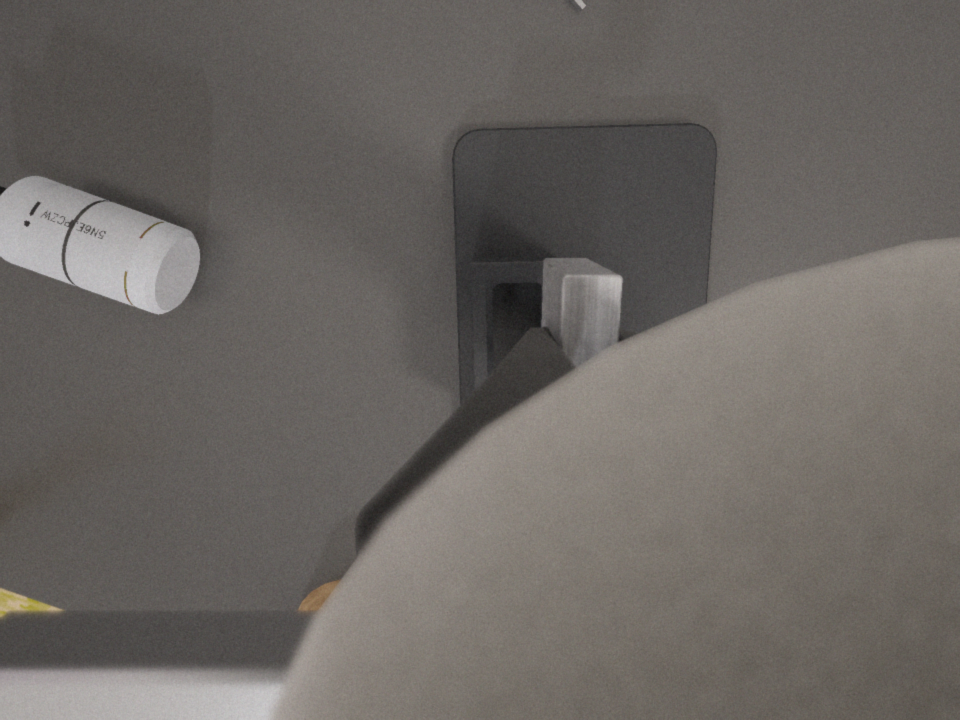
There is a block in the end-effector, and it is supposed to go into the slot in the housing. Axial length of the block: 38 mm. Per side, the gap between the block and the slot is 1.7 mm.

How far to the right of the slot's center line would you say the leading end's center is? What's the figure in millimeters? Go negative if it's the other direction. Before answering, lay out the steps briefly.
Leading end at x=563, y=328, slot at x=519, y=353
Gap along the axis ≈ 14.1 mm
Pushed straight in, it lands at x=557, y=320
Its miss has a component of 37.4 px right
Scale that way ≈ 3.3 px/mm
Offset = 37.4 / 3.3 = 11.3 mm
Answer: 11.3

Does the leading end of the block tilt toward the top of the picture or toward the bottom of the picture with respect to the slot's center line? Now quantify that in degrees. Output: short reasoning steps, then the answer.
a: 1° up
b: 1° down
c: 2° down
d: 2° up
Leading end at x=563, y=328
30 mm back along its center line: x=582, y=357
If it were straight, that would be at x=580, y=352
The difference has a component of 5.3 px toward the bottom of the picture
At about 4.33 px/mm, that's 5.3 / 4.33 = 1.2 mm
Its rear end leans asin(1.2 / 30) = 2° that way, so its leading end points toward the top of the picture
Answer: d

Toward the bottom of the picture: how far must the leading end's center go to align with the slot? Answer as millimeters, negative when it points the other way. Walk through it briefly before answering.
Leading end at x=563, y=328, slot at x=519, y=353
Gap along the axis ≈ 14.1 mm
Pushed straight in, it lands at x=557, y=320
Its miss has a component of 32.5 px toward the top of the picture
Scale that way ≈ 3.24 px/mm
Offset = 32.5 / 3.24 = 10.0 mm
Answer: 10.0

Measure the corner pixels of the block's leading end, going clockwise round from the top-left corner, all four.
x=543, y=257, x=588, y=257, x=581, y=395, x=539, y=395

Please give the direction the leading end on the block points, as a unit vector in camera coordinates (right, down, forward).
[0.00, -0.27, 0.96]
